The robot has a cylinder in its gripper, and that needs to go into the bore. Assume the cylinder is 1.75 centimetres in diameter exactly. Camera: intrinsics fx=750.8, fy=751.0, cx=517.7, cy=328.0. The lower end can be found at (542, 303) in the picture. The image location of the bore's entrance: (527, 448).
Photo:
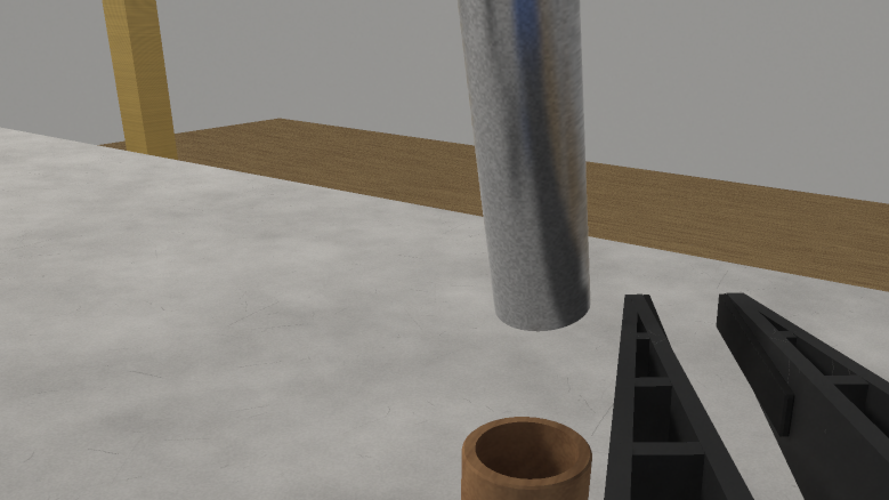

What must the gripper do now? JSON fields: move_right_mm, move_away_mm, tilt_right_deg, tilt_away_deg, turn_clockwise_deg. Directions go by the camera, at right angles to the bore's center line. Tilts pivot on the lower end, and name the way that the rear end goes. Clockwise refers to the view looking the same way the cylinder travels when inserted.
{"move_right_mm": -1.2, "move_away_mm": -14.8, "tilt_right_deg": 7, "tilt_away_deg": 11, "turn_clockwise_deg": 0}
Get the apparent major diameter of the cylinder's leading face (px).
96 px
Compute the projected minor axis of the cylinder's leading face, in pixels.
51 px
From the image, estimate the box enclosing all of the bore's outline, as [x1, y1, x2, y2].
[475, 421, 578, 479]
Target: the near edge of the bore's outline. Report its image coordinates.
(525, 479)
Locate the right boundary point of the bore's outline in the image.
(579, 451)
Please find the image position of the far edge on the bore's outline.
(528, 422)
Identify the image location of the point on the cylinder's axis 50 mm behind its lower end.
(519, 11)
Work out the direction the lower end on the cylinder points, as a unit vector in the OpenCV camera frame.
[0.08, 0.82, 0.56]
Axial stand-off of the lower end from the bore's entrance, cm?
2.14 cm
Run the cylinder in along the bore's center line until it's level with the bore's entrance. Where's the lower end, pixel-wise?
(536, 407)
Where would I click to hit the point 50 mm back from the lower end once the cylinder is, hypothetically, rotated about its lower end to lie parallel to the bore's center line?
(560, 3)
